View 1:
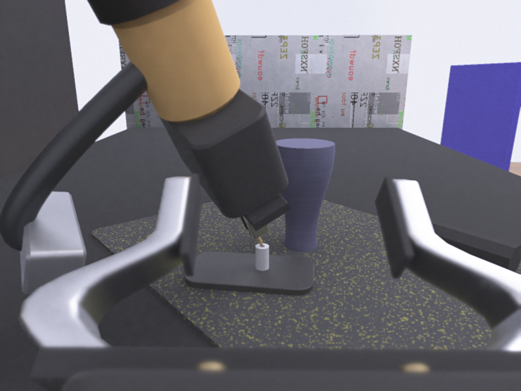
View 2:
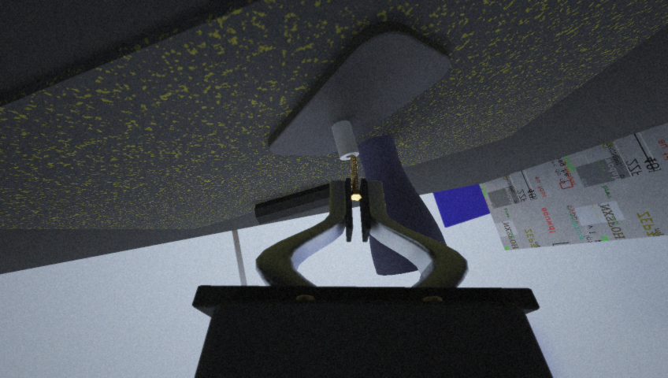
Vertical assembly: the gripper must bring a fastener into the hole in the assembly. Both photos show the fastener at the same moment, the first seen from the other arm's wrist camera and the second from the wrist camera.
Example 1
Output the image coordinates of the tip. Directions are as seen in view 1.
(261, 244)
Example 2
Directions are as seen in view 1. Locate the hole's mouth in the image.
(262, 246)
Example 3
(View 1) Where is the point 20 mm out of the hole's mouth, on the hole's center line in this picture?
(262, 219)
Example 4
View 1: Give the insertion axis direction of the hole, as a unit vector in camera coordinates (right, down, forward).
[0.00, 0.96, 0.28]
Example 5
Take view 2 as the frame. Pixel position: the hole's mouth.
(349, 156)
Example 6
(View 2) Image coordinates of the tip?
(353, 157)
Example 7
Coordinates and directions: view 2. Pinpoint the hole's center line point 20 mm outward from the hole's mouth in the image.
(360, 195)
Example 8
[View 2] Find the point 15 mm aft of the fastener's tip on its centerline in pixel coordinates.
(354, 180)
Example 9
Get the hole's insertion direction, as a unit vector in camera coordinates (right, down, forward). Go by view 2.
[-0.25, -0.95, 0.20]
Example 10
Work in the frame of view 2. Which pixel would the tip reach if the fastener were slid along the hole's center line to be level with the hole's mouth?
(352, 155)
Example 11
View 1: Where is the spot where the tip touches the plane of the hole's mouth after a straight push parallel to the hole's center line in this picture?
(261, 245)
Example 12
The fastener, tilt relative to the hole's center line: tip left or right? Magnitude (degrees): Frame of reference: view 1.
16 deg right
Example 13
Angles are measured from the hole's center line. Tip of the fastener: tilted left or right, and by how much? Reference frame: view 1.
Right by 16°
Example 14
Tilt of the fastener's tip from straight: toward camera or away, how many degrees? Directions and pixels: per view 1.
Away, 26°
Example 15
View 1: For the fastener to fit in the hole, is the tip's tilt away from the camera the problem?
Yes
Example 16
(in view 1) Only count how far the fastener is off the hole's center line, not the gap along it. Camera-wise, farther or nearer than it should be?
Farther
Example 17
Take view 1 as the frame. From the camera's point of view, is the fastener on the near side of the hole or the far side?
The far side.
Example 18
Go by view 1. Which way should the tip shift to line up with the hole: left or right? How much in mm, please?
0.6 mm right
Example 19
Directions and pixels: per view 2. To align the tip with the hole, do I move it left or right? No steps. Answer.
Left
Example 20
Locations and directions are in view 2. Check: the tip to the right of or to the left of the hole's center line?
Right
